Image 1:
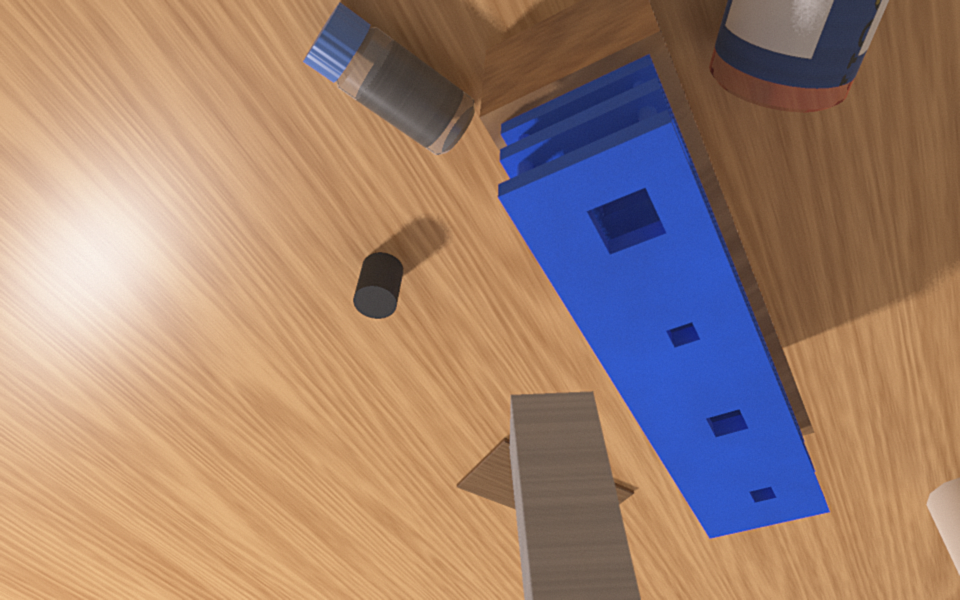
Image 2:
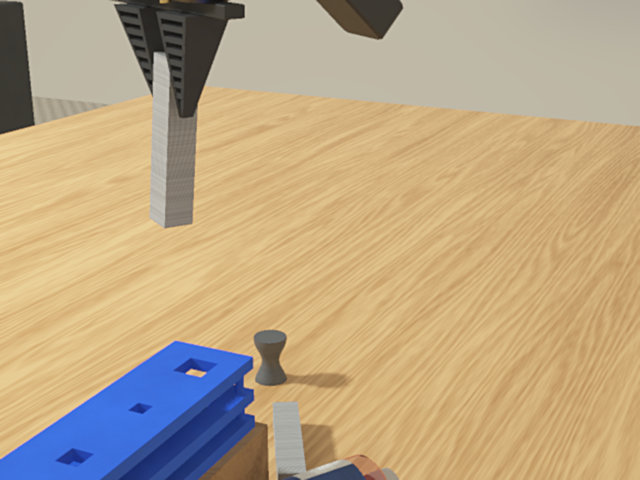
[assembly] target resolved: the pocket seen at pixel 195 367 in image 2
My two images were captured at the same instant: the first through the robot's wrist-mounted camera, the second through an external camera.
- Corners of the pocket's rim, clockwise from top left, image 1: (586, 211), (645, 187), (666, 233), (609, 254)
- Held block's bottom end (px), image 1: (550, 420)
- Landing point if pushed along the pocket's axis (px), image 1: (542, 213)
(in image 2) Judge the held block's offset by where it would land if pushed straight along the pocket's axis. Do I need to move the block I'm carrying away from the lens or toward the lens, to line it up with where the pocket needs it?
I need to move it toward the lens.
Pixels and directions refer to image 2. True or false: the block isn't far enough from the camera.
False
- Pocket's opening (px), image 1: (626, 222)
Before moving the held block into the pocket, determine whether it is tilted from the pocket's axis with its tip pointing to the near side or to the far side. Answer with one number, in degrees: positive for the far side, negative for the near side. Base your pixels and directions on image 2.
3
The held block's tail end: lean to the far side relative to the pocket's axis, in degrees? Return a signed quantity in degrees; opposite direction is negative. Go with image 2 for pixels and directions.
-3
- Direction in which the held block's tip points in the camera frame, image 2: [-0.09, 0.93, 0.36]
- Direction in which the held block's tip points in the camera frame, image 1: [-0.04, -0.63, 0.78]
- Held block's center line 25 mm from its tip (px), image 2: (172, 172)
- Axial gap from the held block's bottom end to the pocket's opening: 0.0699 m
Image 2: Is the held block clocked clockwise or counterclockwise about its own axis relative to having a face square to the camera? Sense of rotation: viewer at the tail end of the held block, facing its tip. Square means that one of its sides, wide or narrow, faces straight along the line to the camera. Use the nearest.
Counterclockwise
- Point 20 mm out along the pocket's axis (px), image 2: (193, 330)
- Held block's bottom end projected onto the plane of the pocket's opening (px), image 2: (178, 350)
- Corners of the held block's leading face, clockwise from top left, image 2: (149, 218), (177, 214), (192, 224), (164, 228)
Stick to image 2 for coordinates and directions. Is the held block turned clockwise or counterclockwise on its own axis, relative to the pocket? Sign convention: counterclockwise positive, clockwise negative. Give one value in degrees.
-28
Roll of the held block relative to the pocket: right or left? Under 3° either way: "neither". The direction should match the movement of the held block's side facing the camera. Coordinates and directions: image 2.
Left
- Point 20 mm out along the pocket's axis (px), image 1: (635, 269)
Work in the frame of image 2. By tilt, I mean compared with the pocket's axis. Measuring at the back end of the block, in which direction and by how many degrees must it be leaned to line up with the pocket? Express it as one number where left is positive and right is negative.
+5°
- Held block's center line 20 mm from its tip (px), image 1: (563, 508)
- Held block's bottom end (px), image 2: (171, 221)
